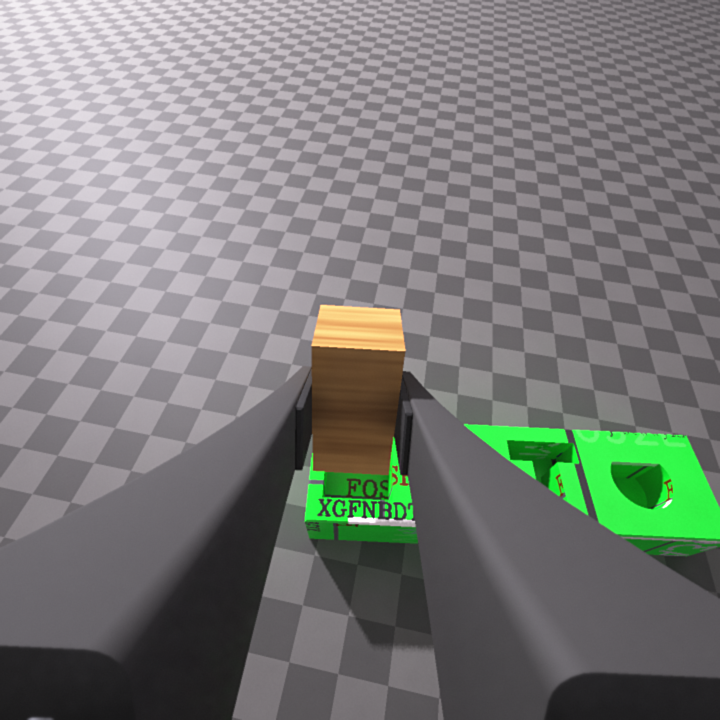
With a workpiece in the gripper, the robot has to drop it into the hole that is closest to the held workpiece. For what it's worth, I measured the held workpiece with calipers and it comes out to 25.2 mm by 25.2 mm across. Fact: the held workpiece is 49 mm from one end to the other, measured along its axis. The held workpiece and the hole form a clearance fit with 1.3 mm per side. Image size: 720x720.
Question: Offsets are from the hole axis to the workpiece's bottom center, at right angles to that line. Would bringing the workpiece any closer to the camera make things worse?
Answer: Yes
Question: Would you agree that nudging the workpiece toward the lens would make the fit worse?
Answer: Yes
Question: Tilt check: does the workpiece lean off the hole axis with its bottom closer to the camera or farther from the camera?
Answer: closer
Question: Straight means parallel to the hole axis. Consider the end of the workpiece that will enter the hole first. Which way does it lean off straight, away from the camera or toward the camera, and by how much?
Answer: Toward the camera, 21.3°
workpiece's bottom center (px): [351, 445]
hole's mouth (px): [358, 465]
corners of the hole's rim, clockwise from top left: [327, 432], [392, 435], [392, 500], [322, 497]
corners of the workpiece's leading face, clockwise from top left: [320, 420], [386, 423], [388, 475], [312, 471]
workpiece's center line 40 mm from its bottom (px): [357, 350]
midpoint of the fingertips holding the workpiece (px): [355, 392]
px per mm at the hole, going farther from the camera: 2.3
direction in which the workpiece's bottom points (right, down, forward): [-0.06, 0.84, 0.54]
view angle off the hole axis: 21.5°
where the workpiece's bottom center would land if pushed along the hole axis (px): [350, 472]
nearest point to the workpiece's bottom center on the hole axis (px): [361, 437]
